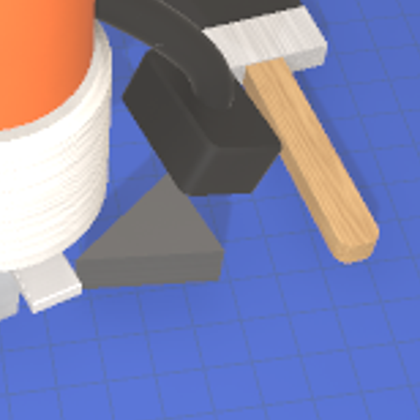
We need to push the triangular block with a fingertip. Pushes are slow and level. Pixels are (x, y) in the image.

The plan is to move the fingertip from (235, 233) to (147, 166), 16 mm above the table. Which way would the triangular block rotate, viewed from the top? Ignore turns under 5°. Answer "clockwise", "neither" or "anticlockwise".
anticlockwise
